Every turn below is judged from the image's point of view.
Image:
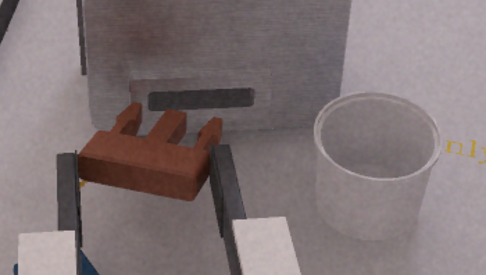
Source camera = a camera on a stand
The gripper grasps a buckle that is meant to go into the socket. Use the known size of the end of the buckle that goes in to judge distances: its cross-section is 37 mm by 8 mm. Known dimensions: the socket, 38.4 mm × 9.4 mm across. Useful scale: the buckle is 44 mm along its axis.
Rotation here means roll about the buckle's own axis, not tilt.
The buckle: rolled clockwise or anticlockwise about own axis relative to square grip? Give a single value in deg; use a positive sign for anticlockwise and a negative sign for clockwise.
-3.4

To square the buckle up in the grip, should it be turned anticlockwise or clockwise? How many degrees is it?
anticlockwise, 3.4°
